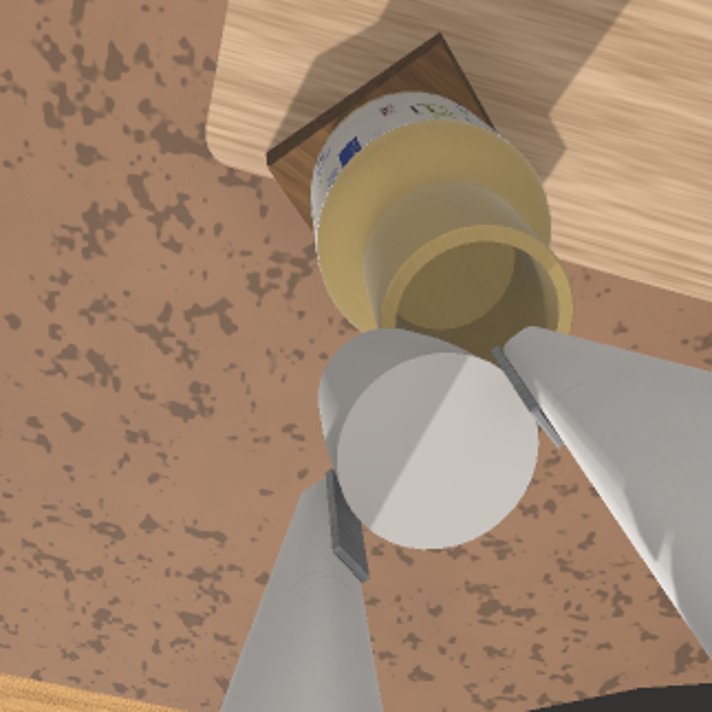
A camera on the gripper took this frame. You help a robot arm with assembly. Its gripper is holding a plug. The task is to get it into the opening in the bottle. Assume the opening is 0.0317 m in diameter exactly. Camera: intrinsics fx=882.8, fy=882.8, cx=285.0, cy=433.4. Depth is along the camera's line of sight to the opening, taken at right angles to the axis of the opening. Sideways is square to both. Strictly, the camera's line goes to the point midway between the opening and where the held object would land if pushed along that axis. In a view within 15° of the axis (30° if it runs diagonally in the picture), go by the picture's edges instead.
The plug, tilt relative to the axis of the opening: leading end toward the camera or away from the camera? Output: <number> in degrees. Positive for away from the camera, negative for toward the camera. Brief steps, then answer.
Leading end at (384,394)
30 mm back along its center line: (426,441)
If it were straight, that would be at (403,471)
The difference has a component of 18.4 px toward the camera
At about 5.23 px/mm, that's 18.4 / 5.23 = 3.5 mm
Its back end leans asin(3.5 / 30) = 7° that way, so its leading end points away from the camera
Answer: +7
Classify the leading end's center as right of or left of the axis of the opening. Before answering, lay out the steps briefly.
Leading end at (384,394), opening at (476,321)
Gap along the axis ≈ 4.3 mm
Pushed straight in, it lands at (382,385)
Its miss has a component of 110.8 px left
Scale that way ≈ 5.15 px/mm
Offset = 110.8 / 5.15 = 21.5 mm
Answer: left
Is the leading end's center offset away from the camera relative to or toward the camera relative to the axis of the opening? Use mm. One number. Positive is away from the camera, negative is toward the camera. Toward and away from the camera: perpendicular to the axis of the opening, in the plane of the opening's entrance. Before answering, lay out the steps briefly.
Leading end at (384,394), opening at (476,321)
Gap along the axis ≈ 4.3 mm
Pushed straight in, it lands at (382,385)
Its miss has a component of 25.3 px away from the camera
Scale that way ≈ 4.61 px/mm
Offset = 25.3 / 4.61 = 5.5 mm
Answer: +5.5
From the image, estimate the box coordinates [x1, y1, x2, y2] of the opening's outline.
[395, 241, 559, 395]
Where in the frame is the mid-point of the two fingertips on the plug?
(420,425)
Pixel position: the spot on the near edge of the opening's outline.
(451,248)
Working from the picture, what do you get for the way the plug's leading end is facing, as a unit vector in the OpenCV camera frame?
[-0.12, -0.30, 0.95]
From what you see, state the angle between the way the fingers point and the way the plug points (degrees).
10
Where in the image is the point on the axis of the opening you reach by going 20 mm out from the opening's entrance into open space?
(499,362)
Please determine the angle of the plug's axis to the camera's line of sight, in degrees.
20
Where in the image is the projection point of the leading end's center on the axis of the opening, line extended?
(481,329)
